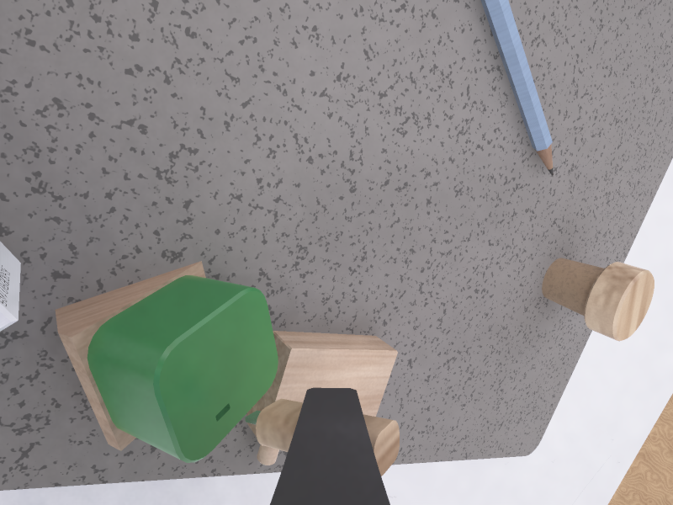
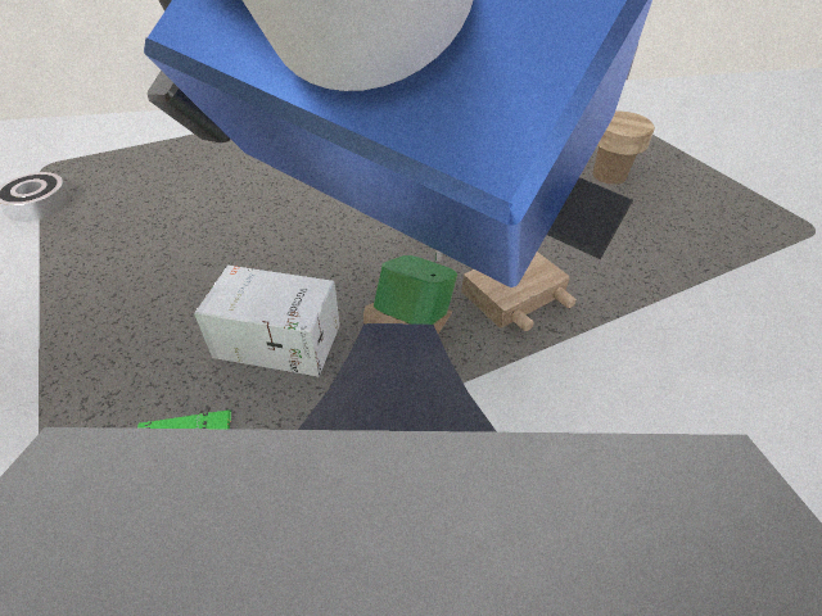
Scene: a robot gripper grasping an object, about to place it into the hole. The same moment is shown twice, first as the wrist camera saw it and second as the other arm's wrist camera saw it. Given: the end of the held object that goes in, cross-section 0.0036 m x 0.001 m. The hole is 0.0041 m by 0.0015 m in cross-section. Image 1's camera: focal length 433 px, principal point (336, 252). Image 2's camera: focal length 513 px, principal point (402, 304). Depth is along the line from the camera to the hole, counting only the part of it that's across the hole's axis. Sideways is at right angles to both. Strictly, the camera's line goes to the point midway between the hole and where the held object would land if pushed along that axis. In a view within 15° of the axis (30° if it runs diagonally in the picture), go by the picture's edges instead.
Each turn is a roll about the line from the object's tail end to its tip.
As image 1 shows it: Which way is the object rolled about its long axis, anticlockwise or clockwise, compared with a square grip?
clockwise
